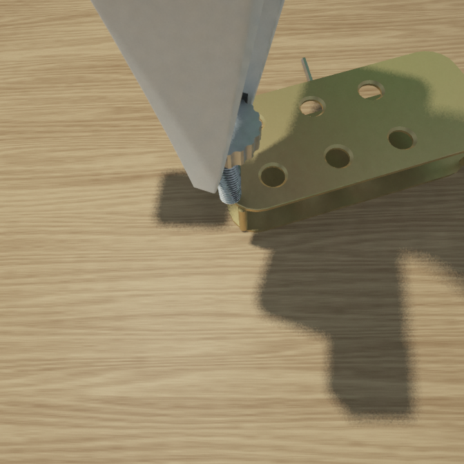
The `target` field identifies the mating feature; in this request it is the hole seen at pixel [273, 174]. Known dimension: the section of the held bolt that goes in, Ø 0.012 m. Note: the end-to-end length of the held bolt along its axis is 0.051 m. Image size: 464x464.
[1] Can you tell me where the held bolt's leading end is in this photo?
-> (230, 195)

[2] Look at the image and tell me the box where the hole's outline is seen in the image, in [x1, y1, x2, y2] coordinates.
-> [260, 164, 285, 185]

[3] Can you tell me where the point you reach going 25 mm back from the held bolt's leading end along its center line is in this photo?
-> (227, 167)

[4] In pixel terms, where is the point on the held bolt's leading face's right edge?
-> (241, 195)

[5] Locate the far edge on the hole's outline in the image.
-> (273, 164)

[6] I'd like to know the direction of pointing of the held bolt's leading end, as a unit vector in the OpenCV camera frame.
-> [0.05, 0.40, 0.92]

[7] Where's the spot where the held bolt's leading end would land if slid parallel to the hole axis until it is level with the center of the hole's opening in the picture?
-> (230, 196)

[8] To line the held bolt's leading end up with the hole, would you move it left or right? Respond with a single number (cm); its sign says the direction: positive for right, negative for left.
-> +2.3

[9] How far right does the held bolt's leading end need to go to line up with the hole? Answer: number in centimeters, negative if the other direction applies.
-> +2.3

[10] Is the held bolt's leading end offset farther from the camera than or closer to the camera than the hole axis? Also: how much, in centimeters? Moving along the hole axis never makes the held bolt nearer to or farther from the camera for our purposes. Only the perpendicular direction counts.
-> closer, 1.4 cm

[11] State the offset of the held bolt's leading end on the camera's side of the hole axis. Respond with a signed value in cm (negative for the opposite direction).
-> +1.4

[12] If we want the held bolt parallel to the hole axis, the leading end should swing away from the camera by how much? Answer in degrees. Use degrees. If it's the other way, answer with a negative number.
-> +2

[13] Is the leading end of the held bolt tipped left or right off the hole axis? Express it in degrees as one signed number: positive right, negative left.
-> 0

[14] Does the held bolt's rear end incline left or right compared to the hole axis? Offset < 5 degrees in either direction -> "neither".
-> neither
